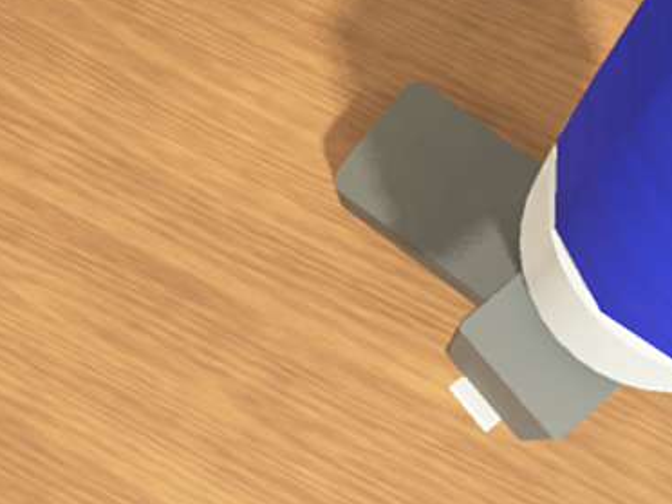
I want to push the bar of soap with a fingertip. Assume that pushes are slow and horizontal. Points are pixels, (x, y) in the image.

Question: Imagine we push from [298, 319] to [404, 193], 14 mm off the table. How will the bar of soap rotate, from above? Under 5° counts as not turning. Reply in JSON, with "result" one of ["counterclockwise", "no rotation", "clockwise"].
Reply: {"result": "clockwise"}
